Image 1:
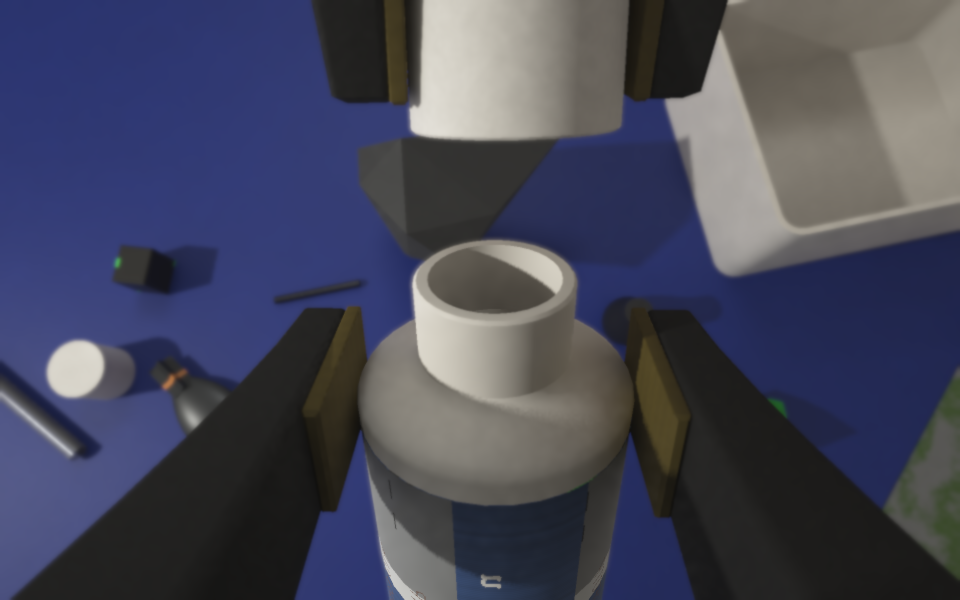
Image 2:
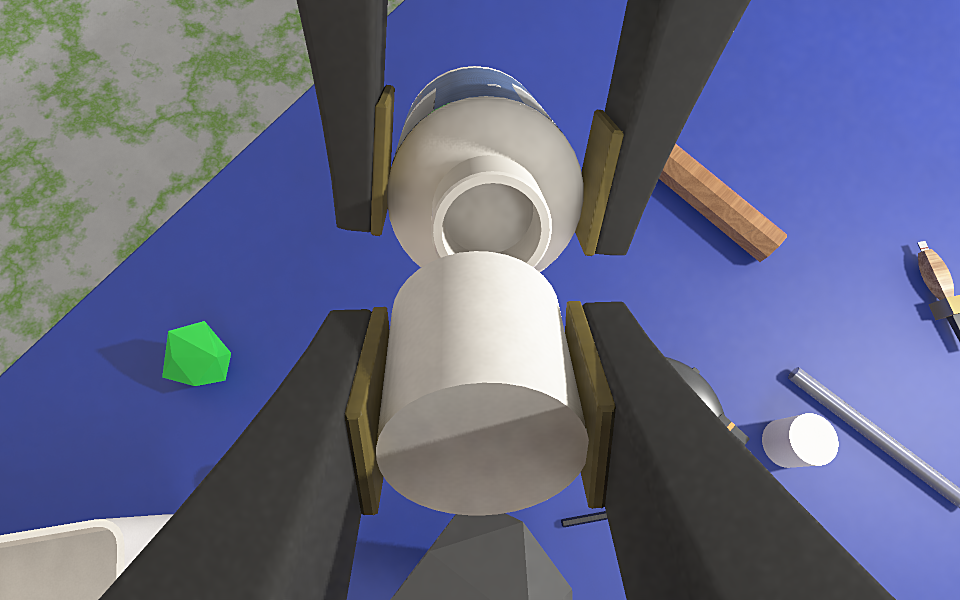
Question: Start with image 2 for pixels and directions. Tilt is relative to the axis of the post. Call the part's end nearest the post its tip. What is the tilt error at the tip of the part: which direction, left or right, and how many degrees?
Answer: Right, 2°
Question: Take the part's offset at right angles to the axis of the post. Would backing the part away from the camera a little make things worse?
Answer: Yes
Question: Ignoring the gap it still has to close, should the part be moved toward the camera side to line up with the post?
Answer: Yes
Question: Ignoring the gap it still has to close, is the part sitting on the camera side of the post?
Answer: No
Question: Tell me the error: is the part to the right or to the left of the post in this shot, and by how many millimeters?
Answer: To the left, 4.3 millimeters
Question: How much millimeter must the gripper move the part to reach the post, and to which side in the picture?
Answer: 4.3 mm to the right
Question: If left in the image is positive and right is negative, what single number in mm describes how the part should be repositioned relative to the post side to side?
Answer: -4.3 mm
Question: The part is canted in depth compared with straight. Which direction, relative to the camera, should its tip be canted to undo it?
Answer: Away from the camera
